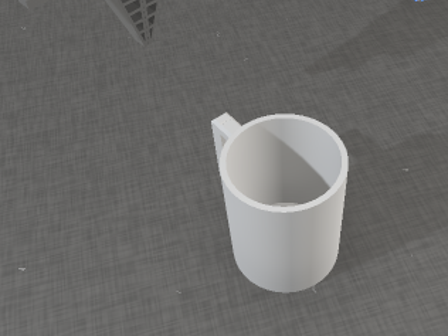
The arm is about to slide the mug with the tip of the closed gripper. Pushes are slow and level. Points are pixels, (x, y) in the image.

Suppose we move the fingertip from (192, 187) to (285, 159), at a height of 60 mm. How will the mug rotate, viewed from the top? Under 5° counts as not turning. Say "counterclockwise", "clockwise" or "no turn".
clockwise
